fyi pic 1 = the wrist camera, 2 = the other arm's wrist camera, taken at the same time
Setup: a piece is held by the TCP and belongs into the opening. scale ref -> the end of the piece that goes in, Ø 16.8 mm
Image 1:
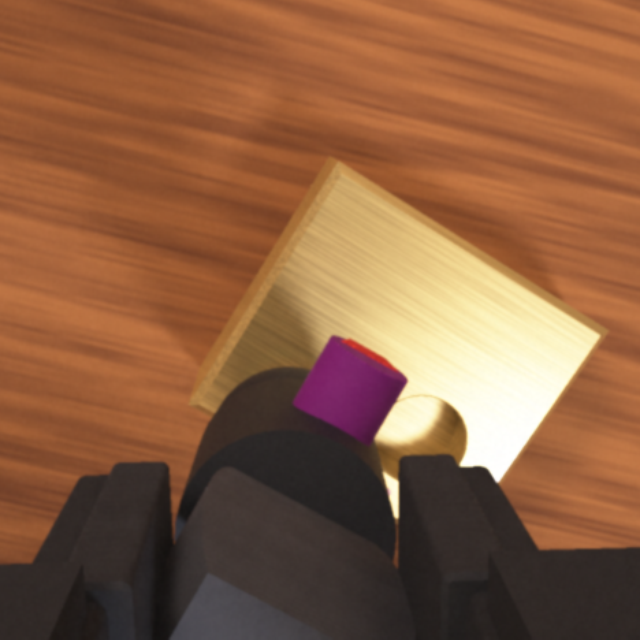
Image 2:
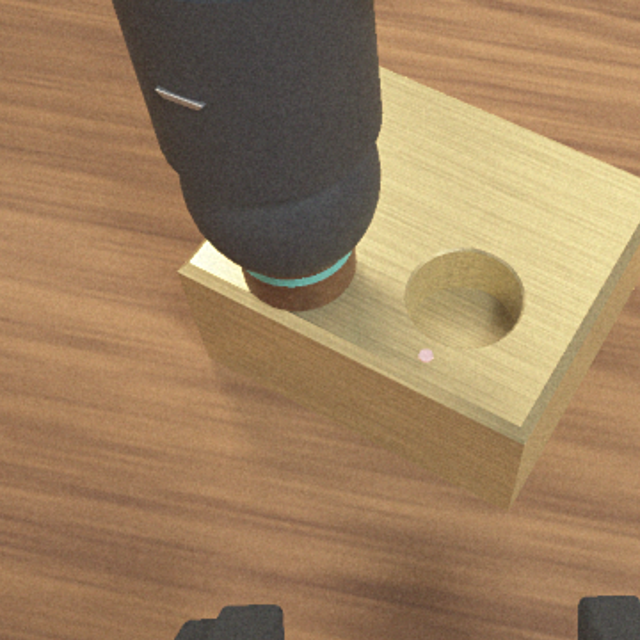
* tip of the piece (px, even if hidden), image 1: (289, 415)
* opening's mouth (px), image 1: (420, 441)
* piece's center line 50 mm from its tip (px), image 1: (285, 524)
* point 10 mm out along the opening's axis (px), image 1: (429, 461)
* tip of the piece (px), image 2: (300, 268)
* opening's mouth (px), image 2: (465, 296)
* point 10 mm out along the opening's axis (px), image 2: (468, 255)
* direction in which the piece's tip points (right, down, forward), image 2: [0.00, 0.49, 0.87]
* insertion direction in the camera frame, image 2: [-0.02, 0.44, 0.90]
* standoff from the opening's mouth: 1 mm
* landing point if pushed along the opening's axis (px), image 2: (301, 270)
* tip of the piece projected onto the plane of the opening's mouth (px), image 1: (289, 414)
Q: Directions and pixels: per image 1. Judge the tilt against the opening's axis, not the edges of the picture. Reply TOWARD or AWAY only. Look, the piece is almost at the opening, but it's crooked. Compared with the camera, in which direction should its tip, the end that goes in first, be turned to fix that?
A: TOWARD
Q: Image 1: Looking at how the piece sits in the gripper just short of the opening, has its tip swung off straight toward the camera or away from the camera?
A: Its tip has swung 3° away from the camera.
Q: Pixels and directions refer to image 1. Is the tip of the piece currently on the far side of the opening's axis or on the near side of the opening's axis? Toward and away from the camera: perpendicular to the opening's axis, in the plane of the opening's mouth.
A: near side
